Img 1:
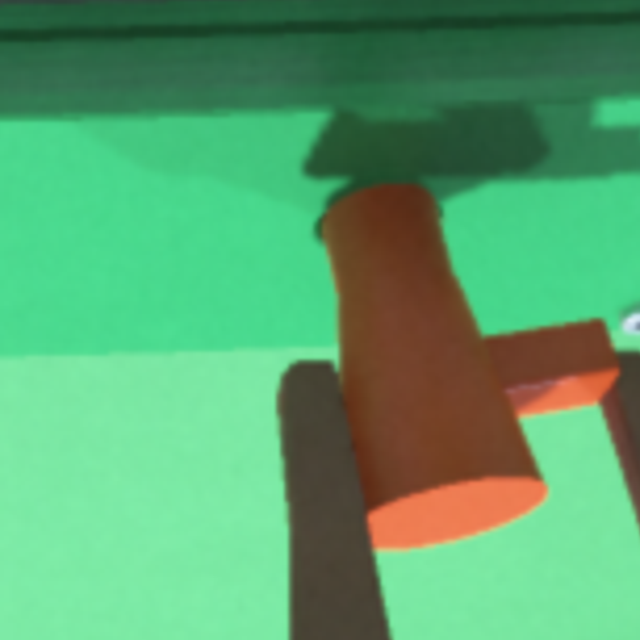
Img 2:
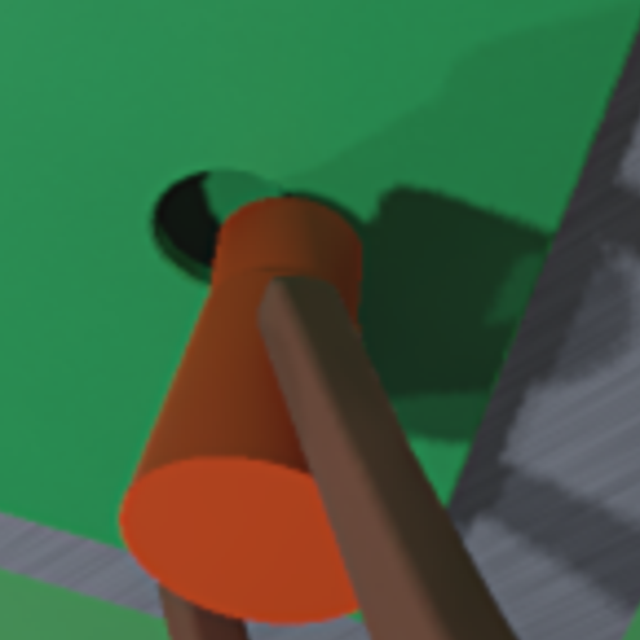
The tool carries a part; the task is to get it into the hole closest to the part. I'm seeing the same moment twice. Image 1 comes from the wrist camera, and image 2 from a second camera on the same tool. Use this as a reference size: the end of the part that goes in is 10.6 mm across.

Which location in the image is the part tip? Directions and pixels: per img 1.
(377, 210)

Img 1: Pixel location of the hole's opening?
(379, 224)

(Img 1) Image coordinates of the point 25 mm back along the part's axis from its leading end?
(437, 471)

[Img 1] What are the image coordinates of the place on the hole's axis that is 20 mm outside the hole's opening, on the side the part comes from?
(402, 430)

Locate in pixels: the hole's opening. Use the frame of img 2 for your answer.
(231, 233)

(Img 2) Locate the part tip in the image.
(290, 244)

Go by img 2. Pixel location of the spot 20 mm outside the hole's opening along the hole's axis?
(200, 406)

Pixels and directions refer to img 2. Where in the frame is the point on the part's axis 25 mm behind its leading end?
(257, 496)

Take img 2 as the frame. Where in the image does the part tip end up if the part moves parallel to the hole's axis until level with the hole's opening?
(291, 239)

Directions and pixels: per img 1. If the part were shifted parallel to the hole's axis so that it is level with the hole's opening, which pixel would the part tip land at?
(377, 204)

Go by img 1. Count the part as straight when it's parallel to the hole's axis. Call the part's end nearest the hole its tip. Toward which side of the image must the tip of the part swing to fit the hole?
Right

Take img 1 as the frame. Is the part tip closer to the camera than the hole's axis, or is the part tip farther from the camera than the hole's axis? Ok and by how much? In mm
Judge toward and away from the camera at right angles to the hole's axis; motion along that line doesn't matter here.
Closer, 4.4 mm

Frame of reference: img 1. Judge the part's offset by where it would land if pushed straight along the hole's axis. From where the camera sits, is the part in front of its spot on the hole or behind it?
in front

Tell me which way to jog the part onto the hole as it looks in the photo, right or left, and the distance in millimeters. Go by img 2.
Left, 4.4 millimeters

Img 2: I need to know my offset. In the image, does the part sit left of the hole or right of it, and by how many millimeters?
Right of it, 4.4 mm
